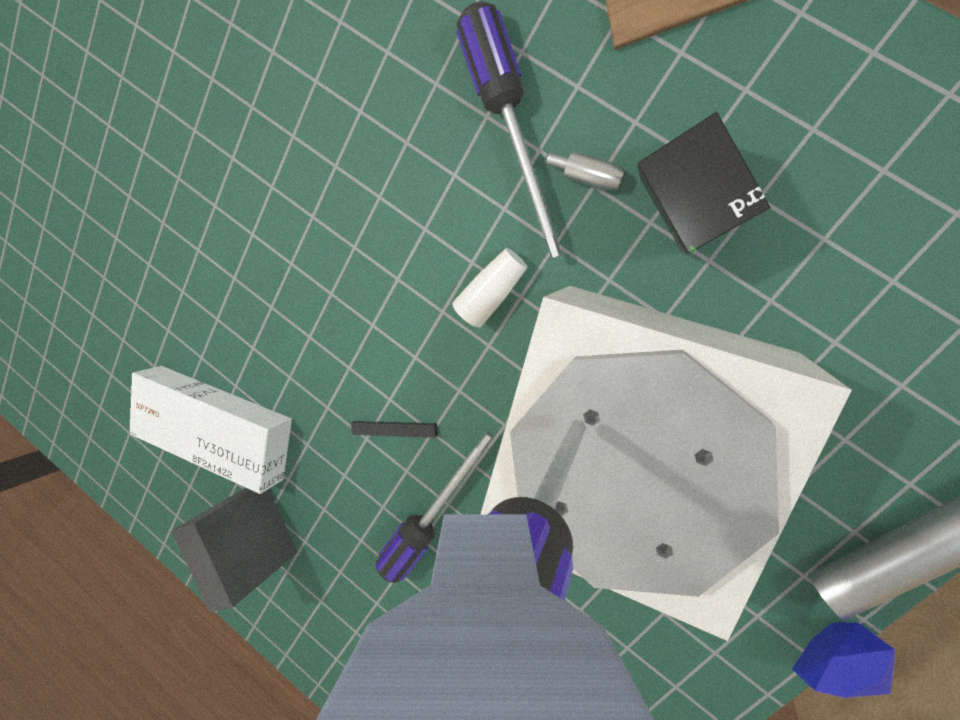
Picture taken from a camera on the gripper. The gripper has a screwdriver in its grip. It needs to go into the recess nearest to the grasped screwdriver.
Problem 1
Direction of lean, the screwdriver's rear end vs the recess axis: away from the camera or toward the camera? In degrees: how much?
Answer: 0°
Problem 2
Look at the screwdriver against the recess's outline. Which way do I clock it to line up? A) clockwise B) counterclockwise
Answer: A
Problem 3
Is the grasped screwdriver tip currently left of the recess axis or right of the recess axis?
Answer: Left
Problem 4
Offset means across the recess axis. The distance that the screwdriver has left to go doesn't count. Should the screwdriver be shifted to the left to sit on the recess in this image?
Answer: No
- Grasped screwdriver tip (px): (578, 426)
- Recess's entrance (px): (591, 417)
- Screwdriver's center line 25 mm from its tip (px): (566, 452)
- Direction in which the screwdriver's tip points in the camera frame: [0.32, -0.20, 0.93]
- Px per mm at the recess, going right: 2.8
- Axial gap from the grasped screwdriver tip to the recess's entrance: 11.5 mm
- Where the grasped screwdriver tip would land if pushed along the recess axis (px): (582, 416)
